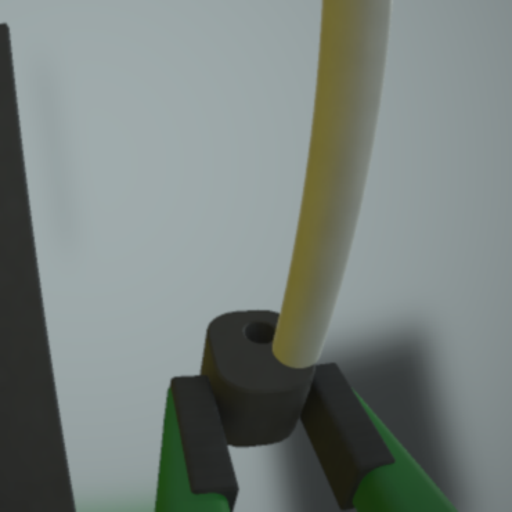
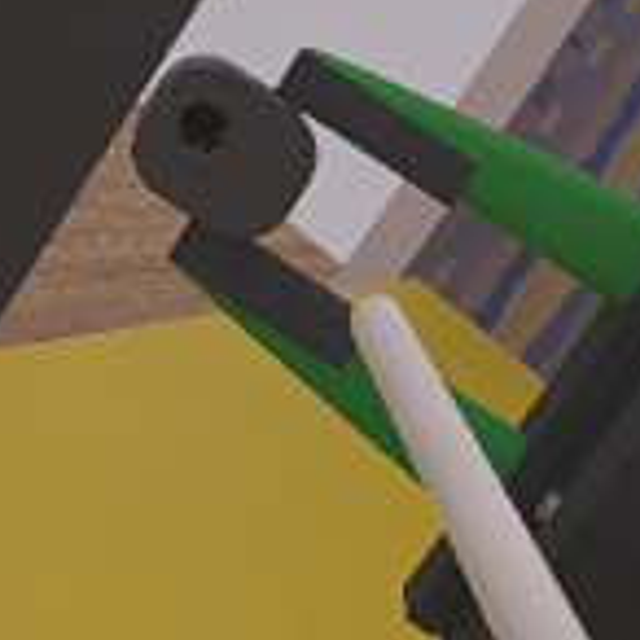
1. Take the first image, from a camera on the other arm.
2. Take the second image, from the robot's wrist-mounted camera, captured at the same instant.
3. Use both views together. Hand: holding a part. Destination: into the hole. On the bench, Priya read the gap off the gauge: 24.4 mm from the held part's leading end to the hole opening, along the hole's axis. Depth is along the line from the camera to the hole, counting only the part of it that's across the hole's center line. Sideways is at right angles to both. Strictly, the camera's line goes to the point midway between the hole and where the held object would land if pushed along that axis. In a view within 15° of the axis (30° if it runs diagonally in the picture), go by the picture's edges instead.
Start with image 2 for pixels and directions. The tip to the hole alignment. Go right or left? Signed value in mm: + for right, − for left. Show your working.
Tip at (375, 320), hole at (203, 128)
Gap along the axis ≈ 24.4 mm
Pushed straight in, it lands at (355, 281)
Its miss has a component of 155.4 px right
Scale that way ≈ 6.66 px/mm
Offset = 155.4 / 6.66 = 23.3 mm
So: -23.3

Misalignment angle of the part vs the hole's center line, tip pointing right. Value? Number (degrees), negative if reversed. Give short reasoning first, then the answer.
Tip at (375, 320)
50 mm back along its center line: (455, 472)
If it were straight, that would be at (433, 432)
The difference has a component of 25.0 px right
At about 9.06 px/mm, that's 25.0 / 9.06 = 2.8 mm
Its tail end leans asin(2.8 / 50) = 3° that way, so its tip points left
So: -3

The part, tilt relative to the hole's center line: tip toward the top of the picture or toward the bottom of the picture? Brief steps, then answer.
Tip at (375, 320)
50 mm back along its center line: (455, 472)
If it were straight, that would be at (433, 432)
The difference has a component of 41.0 px toward the bottom of the picture
At about 8.76 px/mm, that's 41.0 / 8.76 = 4.7 mm
Its tail end leans asin(4.7 / 50) = 5° that way, so its tip points toward the top of the picture
So: Up

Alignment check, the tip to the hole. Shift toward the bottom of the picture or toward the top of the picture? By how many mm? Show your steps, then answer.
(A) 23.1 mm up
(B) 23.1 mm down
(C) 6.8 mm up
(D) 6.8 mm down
Tip at (375, 320), hole at (203, 128)
Gap along the axis ≈ 24.4 mm
Pushed straight in, it lands at (355, 281)
Its miss has a component of 152.5 px toward the bottom of the picture
Scale that way ≈ 6.59 px/mm
Offset = 152.5 / 6.59 = 23.1 mm
So: A
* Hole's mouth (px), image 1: (261, 331)
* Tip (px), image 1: (296, 348)
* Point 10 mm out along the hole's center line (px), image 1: (268, 295)
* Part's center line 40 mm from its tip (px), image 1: (350, 79)
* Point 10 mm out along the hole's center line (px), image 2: (205, 137)
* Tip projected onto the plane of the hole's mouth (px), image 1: (264, 449)

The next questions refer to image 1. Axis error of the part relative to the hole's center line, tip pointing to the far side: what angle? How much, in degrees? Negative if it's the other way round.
6
